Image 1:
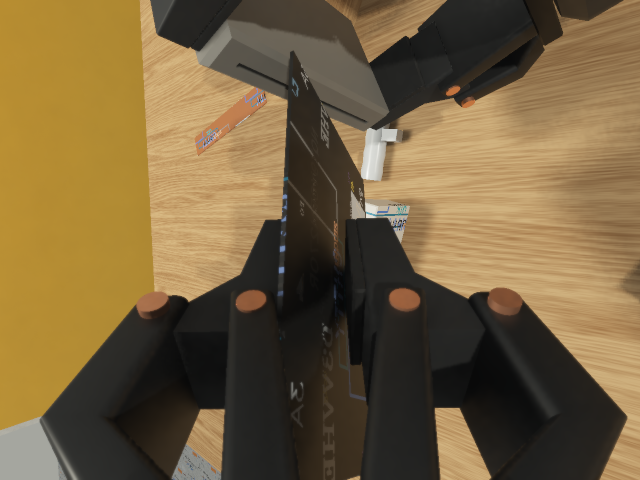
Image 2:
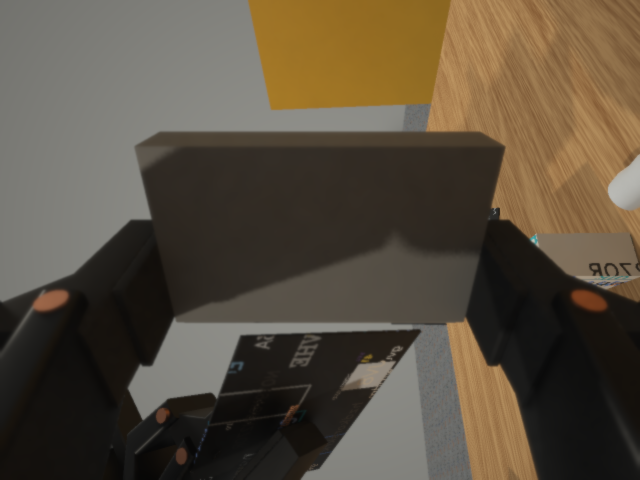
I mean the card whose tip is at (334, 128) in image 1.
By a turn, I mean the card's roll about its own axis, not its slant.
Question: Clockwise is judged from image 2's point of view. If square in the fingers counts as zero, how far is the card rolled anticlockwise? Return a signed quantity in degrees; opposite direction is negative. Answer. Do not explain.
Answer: -22
